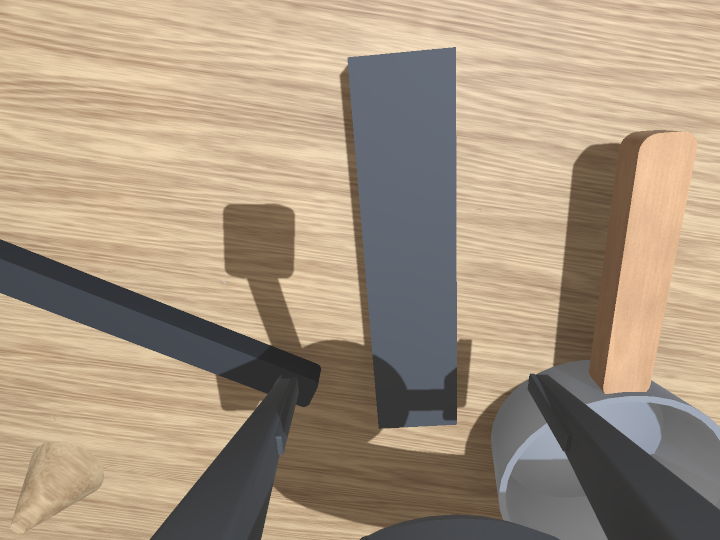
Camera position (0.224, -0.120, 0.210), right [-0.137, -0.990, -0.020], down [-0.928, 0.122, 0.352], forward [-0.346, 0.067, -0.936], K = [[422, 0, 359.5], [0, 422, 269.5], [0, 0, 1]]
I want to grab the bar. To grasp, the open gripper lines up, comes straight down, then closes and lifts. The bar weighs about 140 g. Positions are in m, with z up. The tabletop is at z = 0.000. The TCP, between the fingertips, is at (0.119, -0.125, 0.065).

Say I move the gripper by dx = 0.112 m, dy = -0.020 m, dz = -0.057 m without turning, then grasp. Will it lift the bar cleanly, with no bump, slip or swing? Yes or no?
Yes

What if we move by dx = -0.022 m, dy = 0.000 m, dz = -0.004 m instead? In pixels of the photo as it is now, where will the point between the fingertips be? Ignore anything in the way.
(416, 419)

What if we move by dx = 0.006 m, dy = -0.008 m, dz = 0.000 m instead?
(430, 367)

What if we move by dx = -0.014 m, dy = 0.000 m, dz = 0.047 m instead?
(430, 510)

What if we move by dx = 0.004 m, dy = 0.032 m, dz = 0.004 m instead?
(331, 389)
